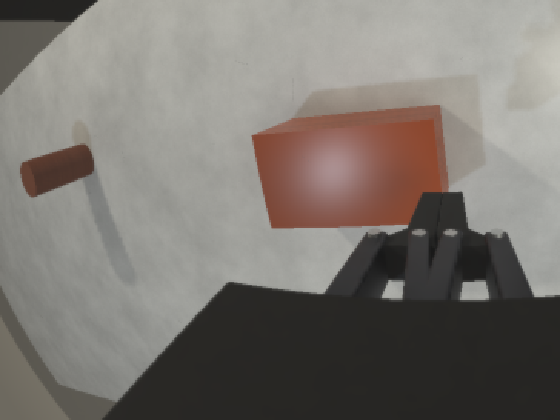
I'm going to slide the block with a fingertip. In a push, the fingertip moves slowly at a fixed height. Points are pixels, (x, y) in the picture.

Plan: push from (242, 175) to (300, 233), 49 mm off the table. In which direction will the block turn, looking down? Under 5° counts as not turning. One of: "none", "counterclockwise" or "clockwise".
counterclockwise
